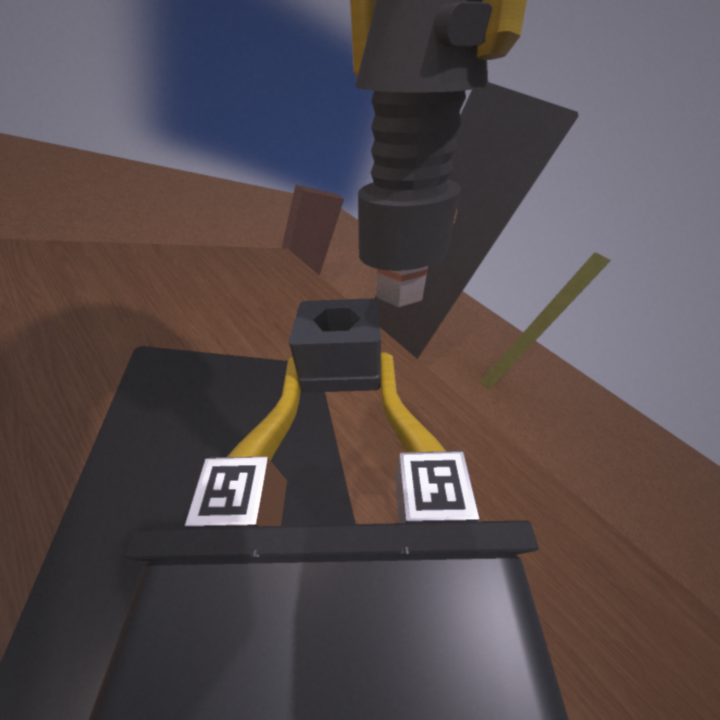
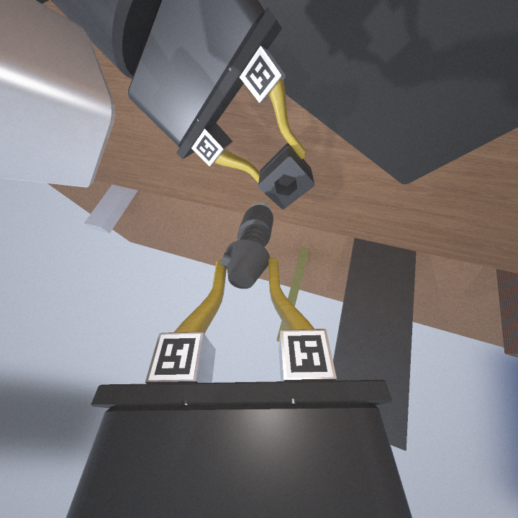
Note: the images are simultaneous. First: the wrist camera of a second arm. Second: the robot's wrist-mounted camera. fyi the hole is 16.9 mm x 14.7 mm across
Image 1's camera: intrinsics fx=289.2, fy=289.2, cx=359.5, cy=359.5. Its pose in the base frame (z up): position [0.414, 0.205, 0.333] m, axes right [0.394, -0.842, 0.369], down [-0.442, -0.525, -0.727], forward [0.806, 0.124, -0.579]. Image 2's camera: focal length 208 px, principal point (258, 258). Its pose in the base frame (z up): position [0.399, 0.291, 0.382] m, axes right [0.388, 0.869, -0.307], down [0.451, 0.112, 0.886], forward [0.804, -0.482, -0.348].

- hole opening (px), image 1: (336, 319)
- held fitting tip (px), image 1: (399, 292)
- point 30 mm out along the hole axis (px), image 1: (327, 229)
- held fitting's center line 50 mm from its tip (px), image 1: (422, 69)
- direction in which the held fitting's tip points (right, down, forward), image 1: [0.01, 0.67, 0.74]
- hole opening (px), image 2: (285, 185)
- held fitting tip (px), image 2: (260, 210)
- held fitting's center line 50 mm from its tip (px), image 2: (246, 260)
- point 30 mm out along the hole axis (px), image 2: (287, 211)
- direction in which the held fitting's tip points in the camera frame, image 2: [0.16, -0.70, 0.69]
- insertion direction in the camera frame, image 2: [0.06, -0.75, 0.66]
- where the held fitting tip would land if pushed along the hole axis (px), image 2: (261, 201)
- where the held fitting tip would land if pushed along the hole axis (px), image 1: (397, 321)

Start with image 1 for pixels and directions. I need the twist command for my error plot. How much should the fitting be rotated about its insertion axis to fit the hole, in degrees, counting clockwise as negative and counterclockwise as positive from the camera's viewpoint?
-23°

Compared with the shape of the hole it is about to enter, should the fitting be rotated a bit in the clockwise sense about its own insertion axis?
Yes

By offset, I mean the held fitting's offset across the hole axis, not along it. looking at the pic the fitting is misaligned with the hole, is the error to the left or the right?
to the right

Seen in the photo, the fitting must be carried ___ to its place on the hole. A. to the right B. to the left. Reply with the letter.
B

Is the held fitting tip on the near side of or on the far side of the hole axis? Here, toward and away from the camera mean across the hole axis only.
near side

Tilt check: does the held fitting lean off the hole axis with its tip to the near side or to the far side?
far side

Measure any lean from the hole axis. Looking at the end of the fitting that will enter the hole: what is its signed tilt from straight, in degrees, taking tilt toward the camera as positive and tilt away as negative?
-6°

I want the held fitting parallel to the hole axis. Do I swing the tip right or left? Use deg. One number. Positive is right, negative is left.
1
